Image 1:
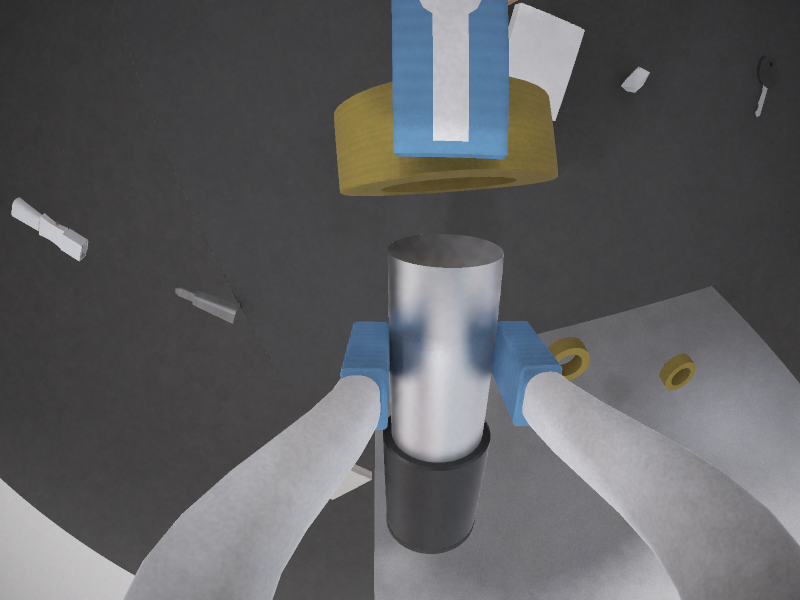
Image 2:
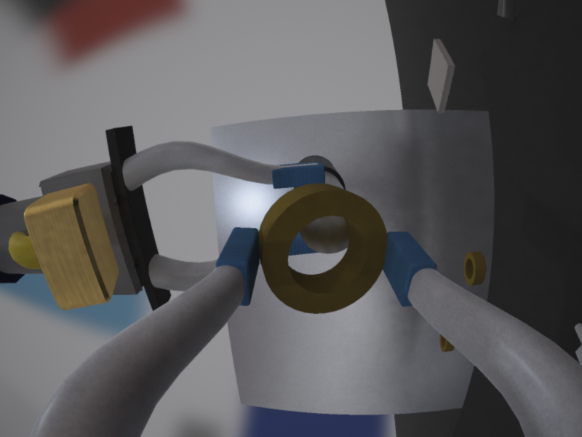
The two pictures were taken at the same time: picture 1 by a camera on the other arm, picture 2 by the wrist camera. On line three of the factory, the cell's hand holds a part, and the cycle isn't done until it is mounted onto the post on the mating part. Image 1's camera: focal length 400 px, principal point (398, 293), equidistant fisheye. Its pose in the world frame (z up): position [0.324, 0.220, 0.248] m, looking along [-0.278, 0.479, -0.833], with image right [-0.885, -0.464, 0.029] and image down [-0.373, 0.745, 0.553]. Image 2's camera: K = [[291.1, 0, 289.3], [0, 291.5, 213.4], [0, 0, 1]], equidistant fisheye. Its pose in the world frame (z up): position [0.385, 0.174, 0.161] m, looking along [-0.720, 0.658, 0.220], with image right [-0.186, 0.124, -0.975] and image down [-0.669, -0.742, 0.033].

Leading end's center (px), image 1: (449, 184)
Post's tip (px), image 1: (445, 248)
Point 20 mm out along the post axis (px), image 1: (447, 156)
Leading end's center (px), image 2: (315, 241)
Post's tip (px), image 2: (330, 225)
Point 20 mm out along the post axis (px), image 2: (336, 247)
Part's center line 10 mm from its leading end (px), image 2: (324, 251)
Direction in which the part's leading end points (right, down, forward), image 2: [-0.20, -0.23, 0.95]
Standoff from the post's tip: 14.9 mm
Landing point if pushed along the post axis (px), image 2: (313, 225)
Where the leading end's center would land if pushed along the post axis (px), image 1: (447, 258)
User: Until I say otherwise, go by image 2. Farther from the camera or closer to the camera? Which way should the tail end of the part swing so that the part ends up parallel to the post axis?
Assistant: Farther
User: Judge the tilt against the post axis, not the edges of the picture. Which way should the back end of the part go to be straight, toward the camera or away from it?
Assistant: Away from the camera, by 2°.
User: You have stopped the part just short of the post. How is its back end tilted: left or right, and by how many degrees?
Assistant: Right, 14°
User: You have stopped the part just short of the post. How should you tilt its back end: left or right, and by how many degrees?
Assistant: Left, 14°
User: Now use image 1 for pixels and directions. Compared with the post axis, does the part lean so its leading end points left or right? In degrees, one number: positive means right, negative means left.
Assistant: 6
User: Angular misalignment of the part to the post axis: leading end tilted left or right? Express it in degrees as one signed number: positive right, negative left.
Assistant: 6
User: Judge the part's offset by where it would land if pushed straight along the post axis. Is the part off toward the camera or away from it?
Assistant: toward
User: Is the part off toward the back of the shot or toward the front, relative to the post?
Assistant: Toward the front
